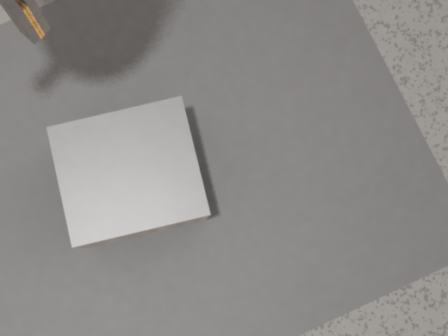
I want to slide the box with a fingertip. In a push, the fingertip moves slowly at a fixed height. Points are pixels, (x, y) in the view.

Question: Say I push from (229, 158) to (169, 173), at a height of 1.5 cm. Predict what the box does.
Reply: It slides along with almost no turn.
